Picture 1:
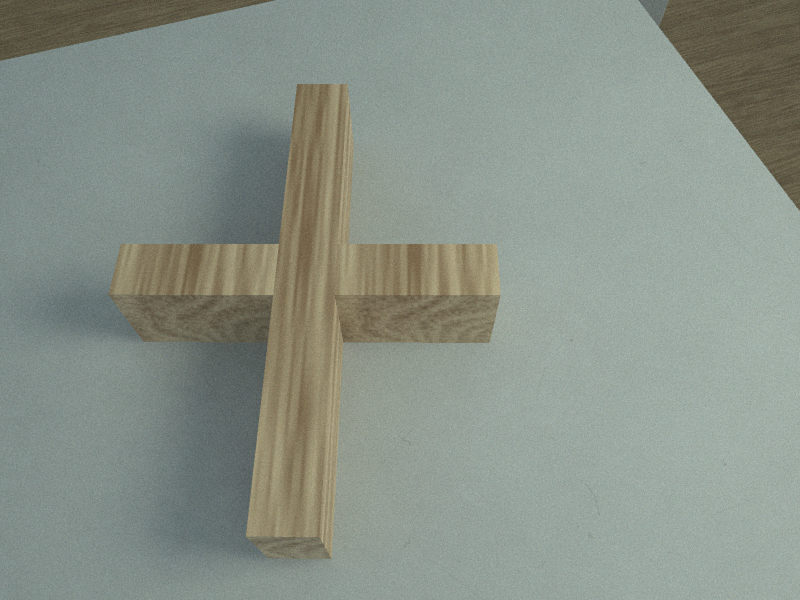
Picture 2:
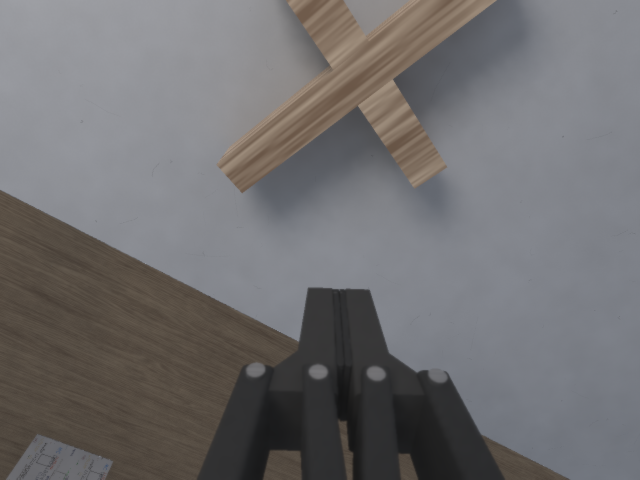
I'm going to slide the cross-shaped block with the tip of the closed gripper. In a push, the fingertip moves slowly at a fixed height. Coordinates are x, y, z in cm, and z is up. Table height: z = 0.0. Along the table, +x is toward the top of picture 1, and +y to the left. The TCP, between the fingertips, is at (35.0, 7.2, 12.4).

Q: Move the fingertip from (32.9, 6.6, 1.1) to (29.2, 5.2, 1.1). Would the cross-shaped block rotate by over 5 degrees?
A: Yes
